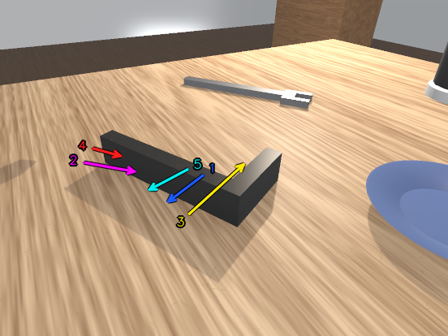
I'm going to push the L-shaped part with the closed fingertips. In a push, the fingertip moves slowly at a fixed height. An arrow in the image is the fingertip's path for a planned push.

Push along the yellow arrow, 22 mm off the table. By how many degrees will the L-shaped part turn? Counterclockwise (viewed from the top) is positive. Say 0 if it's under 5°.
33
